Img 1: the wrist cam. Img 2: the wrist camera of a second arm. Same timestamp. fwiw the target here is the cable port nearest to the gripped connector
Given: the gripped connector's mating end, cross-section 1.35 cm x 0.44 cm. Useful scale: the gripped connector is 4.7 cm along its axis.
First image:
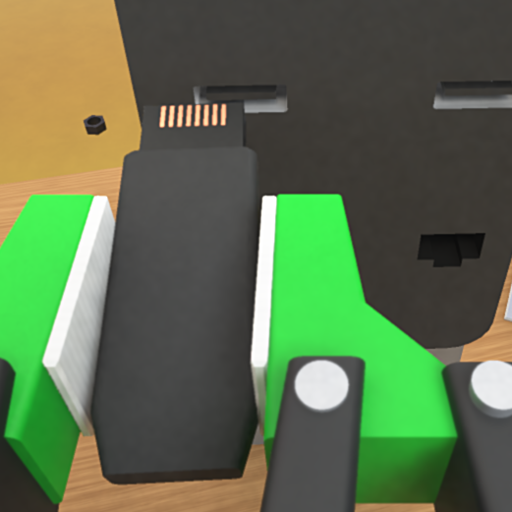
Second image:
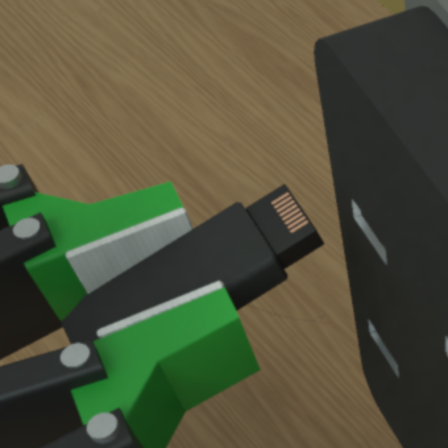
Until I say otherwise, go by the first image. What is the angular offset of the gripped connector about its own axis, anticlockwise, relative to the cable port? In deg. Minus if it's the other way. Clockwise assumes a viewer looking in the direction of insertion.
0

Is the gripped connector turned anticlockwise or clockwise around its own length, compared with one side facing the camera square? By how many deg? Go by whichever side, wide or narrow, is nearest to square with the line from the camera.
anticlockwise, 10°

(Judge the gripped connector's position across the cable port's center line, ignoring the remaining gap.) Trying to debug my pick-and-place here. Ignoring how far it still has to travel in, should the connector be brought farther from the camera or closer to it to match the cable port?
Farther

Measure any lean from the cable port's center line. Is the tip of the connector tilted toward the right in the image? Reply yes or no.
no

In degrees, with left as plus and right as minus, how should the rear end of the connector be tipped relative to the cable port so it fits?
+4°

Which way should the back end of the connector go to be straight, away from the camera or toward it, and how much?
Toward the camera, 14 degrees.

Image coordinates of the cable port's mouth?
[240, 99]

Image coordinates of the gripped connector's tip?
[196, 113]

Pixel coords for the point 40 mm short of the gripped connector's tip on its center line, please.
[178, 405]

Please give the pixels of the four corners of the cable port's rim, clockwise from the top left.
[192, 86], [286, 84], [287, 111], [196, 113]

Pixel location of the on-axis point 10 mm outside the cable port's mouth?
[237, 139]

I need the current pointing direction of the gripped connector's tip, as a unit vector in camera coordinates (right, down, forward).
[-0.05, -0.83, 0.55]

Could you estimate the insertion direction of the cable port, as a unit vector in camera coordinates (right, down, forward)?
[-0.03, -0.67, 0.75]

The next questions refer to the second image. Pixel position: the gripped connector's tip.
[304, 213]

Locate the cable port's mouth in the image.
[369, 231]

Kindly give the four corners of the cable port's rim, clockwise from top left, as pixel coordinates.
[351, 197], [385, 246], [387, 266], [354, 217]

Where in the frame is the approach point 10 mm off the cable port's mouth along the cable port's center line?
[319, 250]

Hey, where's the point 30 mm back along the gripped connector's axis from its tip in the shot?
[162, 302]

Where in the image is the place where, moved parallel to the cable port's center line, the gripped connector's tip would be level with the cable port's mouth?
[354, 195]

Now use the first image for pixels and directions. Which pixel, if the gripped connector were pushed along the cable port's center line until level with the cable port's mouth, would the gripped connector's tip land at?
[202, 74]
